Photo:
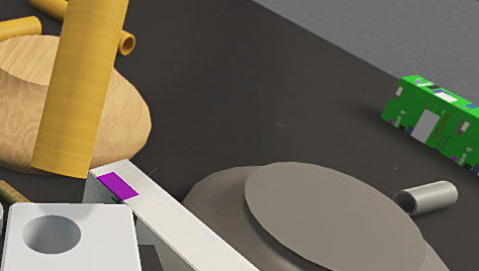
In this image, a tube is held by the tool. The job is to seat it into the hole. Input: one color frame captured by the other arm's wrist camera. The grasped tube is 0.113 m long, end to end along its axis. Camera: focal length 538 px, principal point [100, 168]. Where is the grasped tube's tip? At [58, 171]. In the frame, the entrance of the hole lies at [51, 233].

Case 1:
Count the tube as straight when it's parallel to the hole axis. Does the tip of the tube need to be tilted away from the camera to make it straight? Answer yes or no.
yes
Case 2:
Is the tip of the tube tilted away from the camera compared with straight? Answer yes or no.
no
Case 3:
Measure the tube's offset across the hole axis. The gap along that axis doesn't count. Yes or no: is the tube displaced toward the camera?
No
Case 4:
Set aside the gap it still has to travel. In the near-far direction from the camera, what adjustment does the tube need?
Move it nearer the camera.
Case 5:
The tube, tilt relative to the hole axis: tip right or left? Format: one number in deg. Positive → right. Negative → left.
-12
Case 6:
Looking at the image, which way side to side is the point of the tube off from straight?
Left
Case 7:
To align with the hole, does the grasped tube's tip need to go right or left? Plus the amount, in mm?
left, 2 mm
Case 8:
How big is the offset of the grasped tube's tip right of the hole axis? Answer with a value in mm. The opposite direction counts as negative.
2
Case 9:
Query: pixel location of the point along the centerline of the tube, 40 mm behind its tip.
[89, 38]
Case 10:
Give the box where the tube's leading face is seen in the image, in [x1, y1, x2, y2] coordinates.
[30, 164, 86, 178]
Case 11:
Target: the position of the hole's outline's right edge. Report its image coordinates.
[81, 233]
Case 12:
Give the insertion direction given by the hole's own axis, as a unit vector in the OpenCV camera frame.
[-0.06, 0.83, 0.56]
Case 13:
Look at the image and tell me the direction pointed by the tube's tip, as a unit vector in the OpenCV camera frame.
[-0.23, 0.97, 0.06]
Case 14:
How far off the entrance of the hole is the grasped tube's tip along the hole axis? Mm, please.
16 mm
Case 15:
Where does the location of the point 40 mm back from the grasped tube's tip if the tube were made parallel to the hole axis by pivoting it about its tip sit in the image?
[60, 41]
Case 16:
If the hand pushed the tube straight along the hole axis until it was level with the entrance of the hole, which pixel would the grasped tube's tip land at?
[57, 212]
